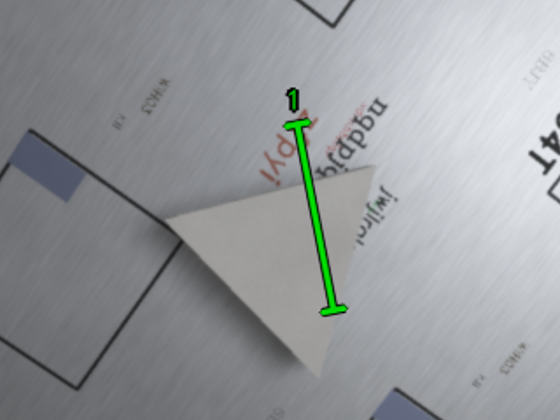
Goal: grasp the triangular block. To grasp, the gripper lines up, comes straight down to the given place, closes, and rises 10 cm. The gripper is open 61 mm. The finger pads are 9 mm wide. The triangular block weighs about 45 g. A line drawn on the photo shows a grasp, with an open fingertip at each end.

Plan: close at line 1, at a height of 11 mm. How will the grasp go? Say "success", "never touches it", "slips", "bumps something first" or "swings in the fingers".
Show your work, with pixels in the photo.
Open fingertips: [297, 124] and [333, 310]
Way in: a finger hits the triangular block at [334, 321].
Answer: bumps something first
